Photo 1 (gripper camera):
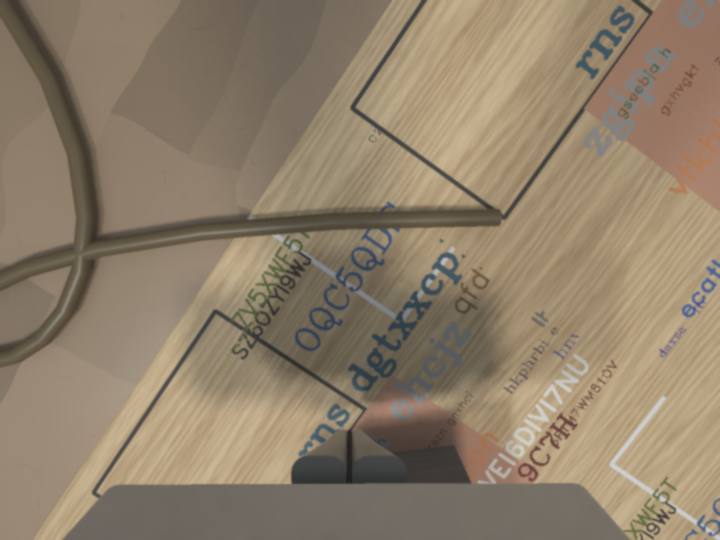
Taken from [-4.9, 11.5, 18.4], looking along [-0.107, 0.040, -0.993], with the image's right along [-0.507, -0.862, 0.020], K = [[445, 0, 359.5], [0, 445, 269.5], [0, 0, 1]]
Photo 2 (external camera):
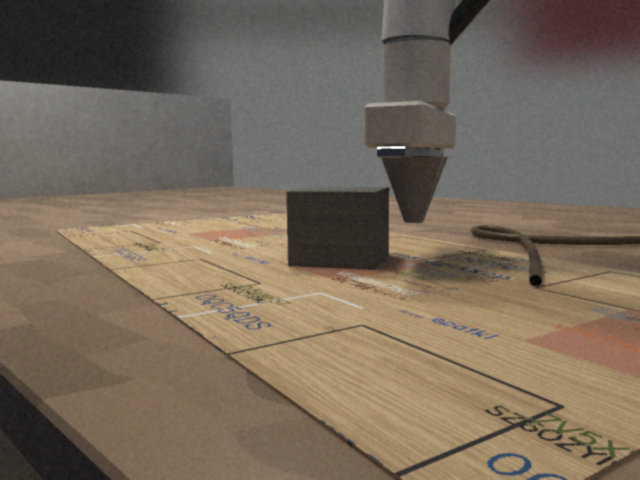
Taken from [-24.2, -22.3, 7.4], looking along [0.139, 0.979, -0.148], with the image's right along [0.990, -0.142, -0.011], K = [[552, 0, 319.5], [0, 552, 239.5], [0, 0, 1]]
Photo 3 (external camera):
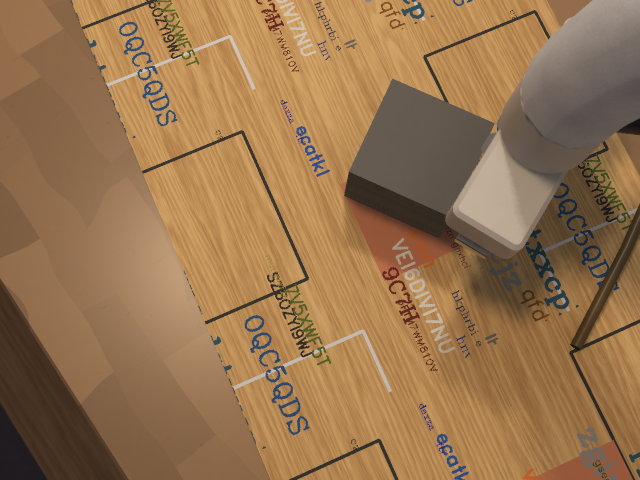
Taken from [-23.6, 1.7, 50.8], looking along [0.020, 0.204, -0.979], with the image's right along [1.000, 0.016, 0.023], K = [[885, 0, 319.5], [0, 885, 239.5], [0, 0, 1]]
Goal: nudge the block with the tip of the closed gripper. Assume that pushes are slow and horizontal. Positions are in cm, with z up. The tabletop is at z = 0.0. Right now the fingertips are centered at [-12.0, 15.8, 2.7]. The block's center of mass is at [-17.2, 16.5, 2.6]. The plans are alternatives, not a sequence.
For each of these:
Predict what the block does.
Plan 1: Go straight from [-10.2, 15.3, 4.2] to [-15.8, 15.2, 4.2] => It slides, and turns clockwise by about 10° (seen from above).
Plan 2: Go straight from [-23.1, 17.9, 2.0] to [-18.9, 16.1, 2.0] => It slides, and turns counterclockwise by about 10° (seen from above).
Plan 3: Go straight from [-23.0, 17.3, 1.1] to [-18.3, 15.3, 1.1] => It slides, and turns counterclockwise by about 25° (seen from above).
